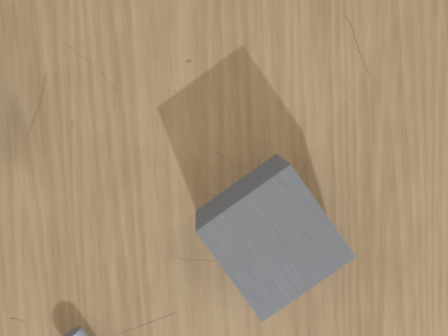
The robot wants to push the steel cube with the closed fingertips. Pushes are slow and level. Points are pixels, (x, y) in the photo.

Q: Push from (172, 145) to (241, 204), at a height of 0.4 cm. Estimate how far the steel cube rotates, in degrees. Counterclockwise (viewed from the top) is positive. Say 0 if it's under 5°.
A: 0
